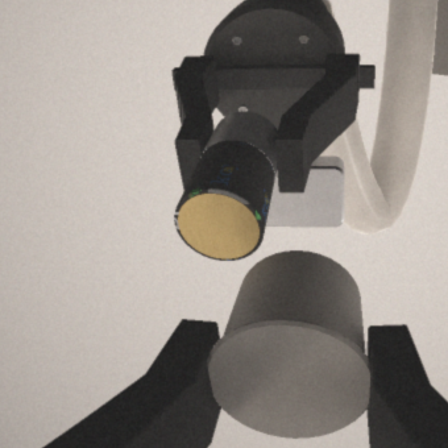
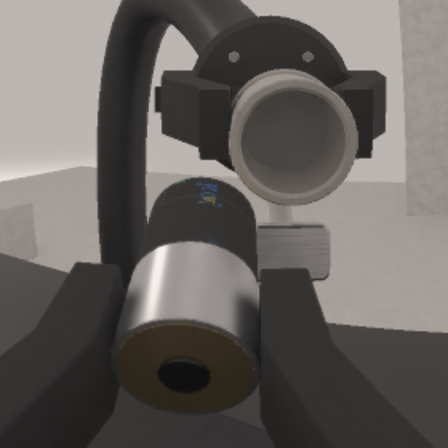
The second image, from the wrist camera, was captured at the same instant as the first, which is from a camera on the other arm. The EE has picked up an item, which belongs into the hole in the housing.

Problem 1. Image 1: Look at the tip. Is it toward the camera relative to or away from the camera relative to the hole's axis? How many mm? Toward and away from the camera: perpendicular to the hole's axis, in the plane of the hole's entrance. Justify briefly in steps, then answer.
Tip at (218, 228), hole at (299, 302)
Gap along the axis ≈ 8.0 mm
Pushed straight in, it lands at (210, 240)
Its miss has a component of 31.5 px toward the camera
Scale that way ≈ 3.13 px/mm
Offset = 31.5 / 3.13 = 10.1 mm
Answer: 10.1 mm toward

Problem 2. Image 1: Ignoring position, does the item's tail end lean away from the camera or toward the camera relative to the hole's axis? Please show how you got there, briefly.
Tip at (218, 228)
50 mm back along its center line: (247, 142)
If it were straight, that would be at (250, 173)
The difference has a component of 29.8 px toward the camera
At about 2.53 px/mm, that's 29.8 / 2.53 = 11.8 mm
Its tail end leans asin(11.8 / 50) = 14° that way, so its tip points away from the camera
Answer: toward

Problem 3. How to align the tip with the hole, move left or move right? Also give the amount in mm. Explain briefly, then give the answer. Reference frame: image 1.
Tip at (218, 228), hole at (299, 302)
Gap along the axis ≈ 8.0 mm
Pushed straight in, it lands at (210, 240)
Its miss has a component of 104.2 px left
Scale that way ≈ 3.76 px/mm
Offset = 104.2 / 3.76 = 27.7 mm
Answer: 27.7 mm right
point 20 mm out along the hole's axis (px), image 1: (304, 267)
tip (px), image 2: (203, 222)
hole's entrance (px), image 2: (294, 143)
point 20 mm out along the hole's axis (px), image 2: (302, 158)
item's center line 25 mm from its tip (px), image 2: (195, 285)
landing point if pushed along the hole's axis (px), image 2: (205, 213)

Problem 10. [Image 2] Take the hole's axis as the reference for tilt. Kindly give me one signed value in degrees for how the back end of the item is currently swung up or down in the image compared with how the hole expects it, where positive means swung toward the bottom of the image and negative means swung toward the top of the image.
+15°

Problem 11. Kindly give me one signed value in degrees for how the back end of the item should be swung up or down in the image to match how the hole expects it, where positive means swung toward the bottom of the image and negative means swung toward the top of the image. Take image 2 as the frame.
-15°

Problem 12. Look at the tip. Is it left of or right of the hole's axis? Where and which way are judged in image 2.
left

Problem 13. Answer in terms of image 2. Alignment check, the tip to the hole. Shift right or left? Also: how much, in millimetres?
22.9 mm right

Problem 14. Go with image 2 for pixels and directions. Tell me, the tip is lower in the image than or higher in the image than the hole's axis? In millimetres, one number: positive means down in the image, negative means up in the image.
18.6
